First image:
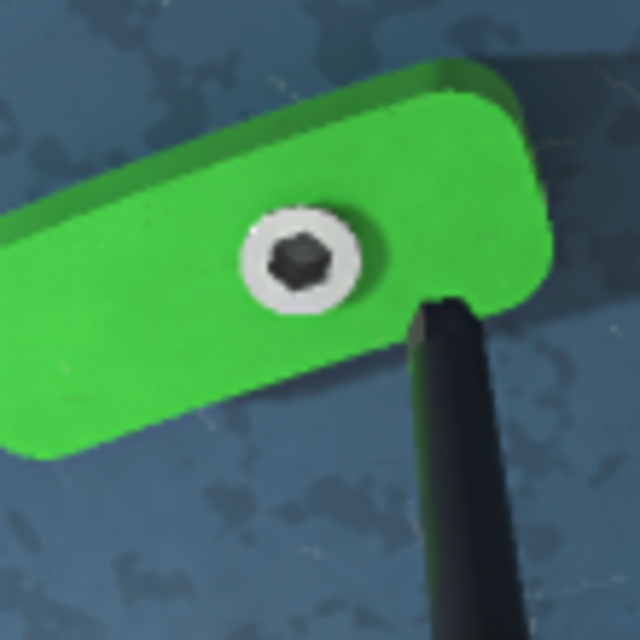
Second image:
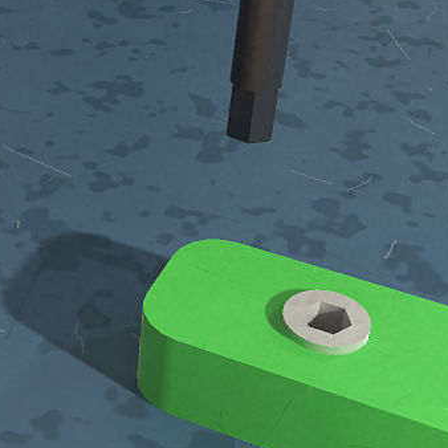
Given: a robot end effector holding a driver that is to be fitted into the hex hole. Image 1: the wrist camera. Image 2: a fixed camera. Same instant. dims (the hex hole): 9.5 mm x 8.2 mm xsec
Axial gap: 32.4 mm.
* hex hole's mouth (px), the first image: (300, 262)
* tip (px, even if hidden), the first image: (444, 324)
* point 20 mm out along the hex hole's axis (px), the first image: (287, 319)
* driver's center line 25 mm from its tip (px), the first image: (456, 437)
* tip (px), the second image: (248, 134)
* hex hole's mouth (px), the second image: (326, 317)
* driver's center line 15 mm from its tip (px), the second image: (259, 54)
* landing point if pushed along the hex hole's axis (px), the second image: (229, 279)
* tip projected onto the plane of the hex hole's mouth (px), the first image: (445, 230)
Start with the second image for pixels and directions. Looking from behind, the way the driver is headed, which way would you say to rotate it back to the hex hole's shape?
Counterclockwise.
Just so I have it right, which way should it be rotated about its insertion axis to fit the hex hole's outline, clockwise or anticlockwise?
Anticlockwise
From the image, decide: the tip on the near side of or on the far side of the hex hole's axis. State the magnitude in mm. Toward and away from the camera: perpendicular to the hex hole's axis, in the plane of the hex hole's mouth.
6 mm to the far side
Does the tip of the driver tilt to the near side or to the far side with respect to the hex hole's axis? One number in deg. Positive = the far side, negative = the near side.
-7
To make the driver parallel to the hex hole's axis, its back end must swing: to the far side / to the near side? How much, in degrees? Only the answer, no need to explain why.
7° to the near side
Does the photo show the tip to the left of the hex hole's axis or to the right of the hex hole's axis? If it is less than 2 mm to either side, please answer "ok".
left
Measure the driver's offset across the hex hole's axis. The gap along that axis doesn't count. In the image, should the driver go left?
No
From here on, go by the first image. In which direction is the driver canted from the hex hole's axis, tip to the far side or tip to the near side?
near side
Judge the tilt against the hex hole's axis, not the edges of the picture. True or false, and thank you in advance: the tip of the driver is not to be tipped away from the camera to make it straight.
False
